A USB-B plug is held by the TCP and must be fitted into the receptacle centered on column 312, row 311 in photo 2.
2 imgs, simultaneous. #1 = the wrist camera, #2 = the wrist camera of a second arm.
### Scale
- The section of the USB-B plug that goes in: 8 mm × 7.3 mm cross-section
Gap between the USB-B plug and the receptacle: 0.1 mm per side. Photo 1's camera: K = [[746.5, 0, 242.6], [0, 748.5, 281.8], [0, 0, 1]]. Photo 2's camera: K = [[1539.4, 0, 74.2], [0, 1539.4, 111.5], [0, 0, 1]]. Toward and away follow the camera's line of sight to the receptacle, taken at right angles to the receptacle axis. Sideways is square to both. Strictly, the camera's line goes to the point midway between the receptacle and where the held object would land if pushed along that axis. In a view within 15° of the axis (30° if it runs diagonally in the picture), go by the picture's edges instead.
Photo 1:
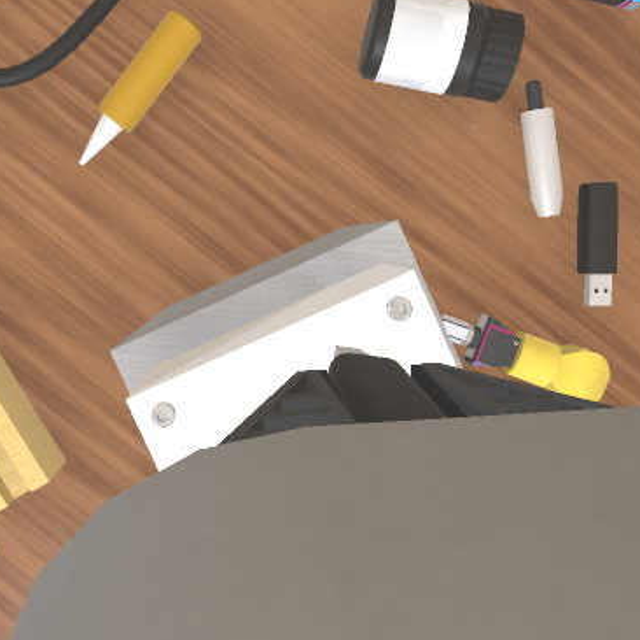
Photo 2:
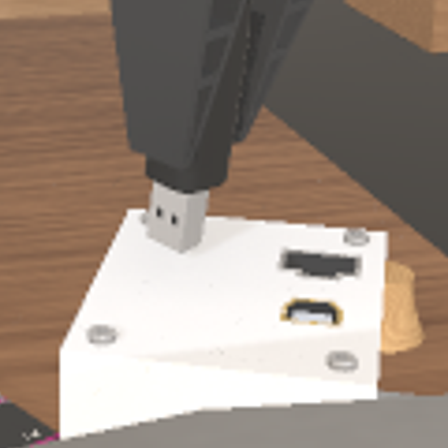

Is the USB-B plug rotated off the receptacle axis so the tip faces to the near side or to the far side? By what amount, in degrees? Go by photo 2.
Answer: far side, 1 degree

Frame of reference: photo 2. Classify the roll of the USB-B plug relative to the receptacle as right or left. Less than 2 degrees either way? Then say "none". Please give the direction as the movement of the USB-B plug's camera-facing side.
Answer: left

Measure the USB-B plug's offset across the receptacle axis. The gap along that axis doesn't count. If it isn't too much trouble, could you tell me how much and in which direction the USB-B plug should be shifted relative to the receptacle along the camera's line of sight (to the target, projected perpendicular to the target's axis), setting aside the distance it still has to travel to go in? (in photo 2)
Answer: 20.6 mm toward the camera
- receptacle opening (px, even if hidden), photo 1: (316, 525)
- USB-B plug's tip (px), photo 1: (351, 368)
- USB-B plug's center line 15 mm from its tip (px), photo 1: (366, 392)
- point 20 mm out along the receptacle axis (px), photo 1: (325, 572)
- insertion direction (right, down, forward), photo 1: [0.02, -0.06, 1.00]
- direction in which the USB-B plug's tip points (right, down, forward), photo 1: [-0.02, -0.15, 0.99]
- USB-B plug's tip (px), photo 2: (176, 241)
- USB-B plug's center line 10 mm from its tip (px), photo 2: (183, 189)
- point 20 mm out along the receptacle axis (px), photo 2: (320, 198)
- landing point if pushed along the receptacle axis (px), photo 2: (175, 252)
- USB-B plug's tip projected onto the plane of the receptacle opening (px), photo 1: (349, 366)
